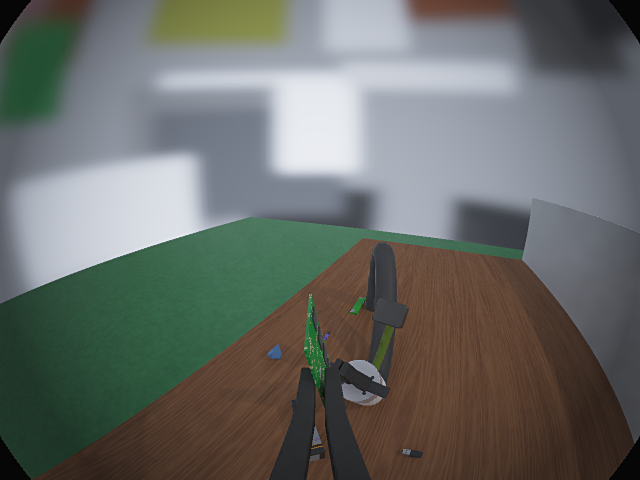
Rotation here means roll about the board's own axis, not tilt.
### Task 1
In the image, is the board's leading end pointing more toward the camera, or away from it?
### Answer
away

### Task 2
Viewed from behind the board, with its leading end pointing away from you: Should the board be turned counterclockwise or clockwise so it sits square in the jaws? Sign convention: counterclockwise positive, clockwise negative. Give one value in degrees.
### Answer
-13
